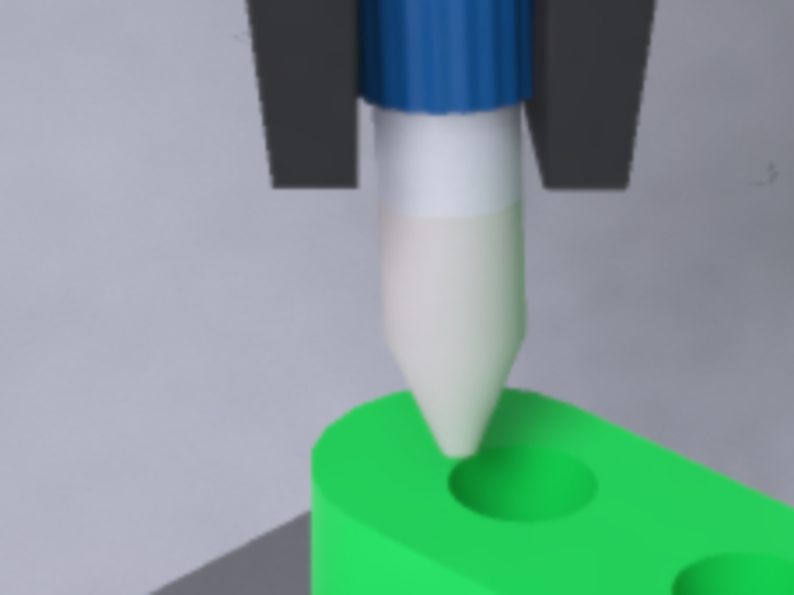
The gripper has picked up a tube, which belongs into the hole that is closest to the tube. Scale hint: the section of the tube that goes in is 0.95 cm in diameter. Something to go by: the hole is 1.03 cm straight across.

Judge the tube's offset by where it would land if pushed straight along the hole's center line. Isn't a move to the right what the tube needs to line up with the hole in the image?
Yes
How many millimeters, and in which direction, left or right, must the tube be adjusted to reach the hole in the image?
4.4 mm, right
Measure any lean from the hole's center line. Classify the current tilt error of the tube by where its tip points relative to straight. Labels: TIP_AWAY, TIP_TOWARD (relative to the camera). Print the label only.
TIP_TOWARD
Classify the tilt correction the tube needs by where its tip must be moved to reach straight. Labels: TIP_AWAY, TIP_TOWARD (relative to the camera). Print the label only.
TIP_AWAY
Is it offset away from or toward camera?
Toward
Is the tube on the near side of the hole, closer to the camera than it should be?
Yes
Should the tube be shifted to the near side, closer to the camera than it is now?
No
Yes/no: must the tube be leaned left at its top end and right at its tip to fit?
no
